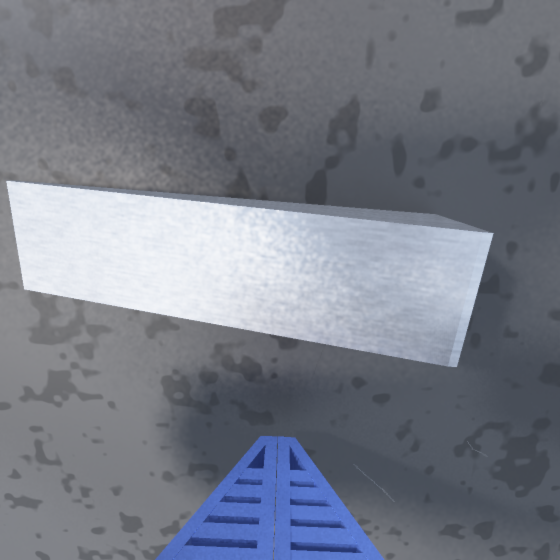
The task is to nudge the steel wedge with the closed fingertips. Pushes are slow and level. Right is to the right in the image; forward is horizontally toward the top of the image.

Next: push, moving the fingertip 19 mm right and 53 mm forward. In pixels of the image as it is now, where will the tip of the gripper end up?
[352, 283]

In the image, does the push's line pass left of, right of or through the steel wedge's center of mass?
Right of it

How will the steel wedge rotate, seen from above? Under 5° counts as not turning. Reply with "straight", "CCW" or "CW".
CCW

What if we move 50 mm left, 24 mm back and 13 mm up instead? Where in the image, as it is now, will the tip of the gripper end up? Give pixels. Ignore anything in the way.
[103, 547]

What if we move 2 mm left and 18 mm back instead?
[272, 493]

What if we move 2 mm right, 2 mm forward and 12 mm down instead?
[283, 416]
